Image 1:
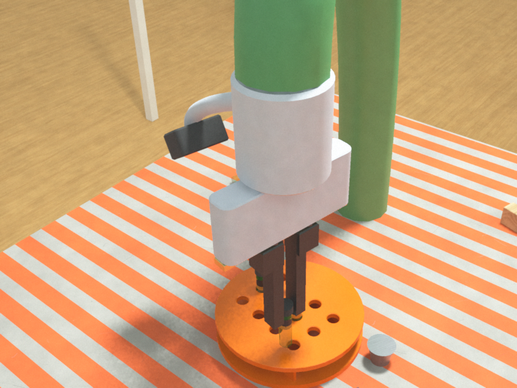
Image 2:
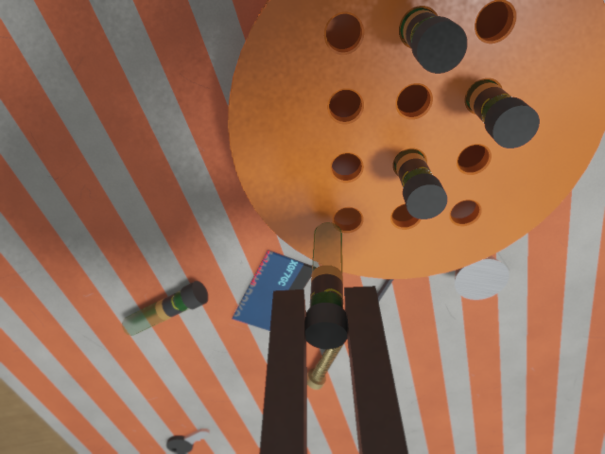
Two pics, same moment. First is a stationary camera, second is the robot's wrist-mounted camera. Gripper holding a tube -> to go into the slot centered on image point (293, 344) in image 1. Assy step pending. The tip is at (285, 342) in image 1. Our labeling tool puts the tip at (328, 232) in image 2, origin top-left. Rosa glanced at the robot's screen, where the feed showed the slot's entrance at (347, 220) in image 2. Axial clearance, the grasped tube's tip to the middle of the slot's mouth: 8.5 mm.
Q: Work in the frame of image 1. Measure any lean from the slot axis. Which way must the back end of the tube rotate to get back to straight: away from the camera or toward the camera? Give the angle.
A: Away from the camera, 5°
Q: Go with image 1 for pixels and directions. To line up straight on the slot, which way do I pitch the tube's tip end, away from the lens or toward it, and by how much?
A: Toward the lens, 5°
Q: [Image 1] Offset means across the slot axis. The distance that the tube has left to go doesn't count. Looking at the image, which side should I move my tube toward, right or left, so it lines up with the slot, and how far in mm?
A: Right, 6.8 mm
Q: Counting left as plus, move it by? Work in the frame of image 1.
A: -6.8 mm
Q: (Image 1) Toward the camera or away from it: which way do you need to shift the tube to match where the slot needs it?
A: Away
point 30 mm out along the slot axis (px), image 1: (293, 321)
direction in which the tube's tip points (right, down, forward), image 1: [0.04, 0.76, 0.65]
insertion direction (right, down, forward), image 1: [0.03, 0.81, 0.58]
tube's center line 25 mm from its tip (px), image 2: (327, 275)
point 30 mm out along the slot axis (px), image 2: (354, 265)
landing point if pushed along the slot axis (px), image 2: (327, 220)
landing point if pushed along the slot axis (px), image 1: (285, 349)
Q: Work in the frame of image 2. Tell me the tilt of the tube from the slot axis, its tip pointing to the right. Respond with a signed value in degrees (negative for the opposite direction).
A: 4
